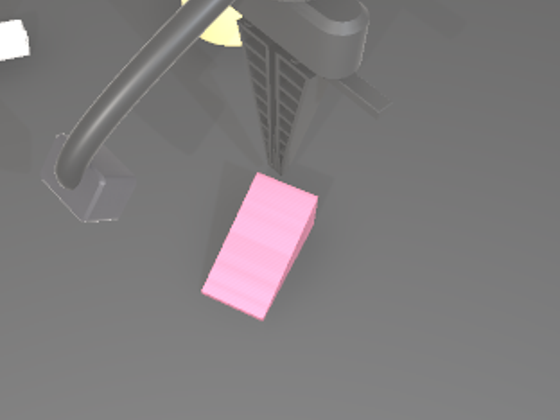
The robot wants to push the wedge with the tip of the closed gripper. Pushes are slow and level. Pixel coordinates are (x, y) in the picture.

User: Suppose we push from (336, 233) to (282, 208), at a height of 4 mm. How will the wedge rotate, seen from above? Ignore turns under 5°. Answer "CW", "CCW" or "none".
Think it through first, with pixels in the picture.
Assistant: In the picture, it goes mostly left.
The center of mass is at (267, 236). Projected to the push's height, it's at (267, 241).
The push's line passes above the center of mass.
Pushing left, above the center of mass, turns it counterclockwise.
Answer: CCW
